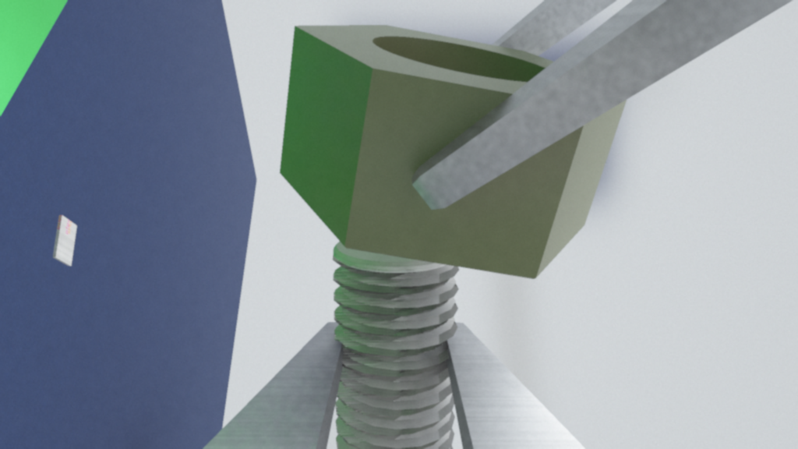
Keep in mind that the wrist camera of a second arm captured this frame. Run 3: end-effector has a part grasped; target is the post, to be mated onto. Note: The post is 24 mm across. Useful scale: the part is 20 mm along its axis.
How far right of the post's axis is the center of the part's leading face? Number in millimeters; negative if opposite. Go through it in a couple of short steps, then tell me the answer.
Leading end at [434, 201], post at [395, 244]
Gap along the axis ≈ 12.8 mm
Pushed straight on, it lands at [432, 286]
Its miss has a component of 36.8 px right
Scale that way ≈ 6.01 px/mm
Offset = 36.8 / 6.01 = 6.1 mm
=> 6.1
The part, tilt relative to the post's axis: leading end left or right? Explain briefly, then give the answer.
Leading end at [434, 201]
20 mm back along its center line: [464, 60]
If it were straight, that would be at [436, 56]
The difference has a component of 26.4 px right
At about 7.57 px/mm, that's 26.4 / 7.57 = 3.5 mm
Its tail end leans asin(3.5 / 20) = 10° that way, so its leading end points left
=> Left
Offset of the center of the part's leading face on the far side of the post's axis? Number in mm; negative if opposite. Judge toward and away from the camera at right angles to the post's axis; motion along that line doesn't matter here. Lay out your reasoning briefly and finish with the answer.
Leading end at [434, 201], post at [395, 244]
Gap along the axis ≈ 12.8 mm
Pushed straight on, it lands at [432, 286]
Its miss has a component of 40.7 px toward the camera
Scale that way ≈ 1.77 px/mm
Offset = 40.7 / 1.77 = 23.0 mm
=> -23.0
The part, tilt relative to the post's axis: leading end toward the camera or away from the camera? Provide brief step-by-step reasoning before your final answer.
If it were straight, the part would be seen about 79° from end-on
It's seen about 69° from end-on
Its tail end leans 79 - 69 = 10° toward the camera, so its leading end points away from the camera
=> Away
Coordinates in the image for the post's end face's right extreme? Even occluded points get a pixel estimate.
[454, 245]
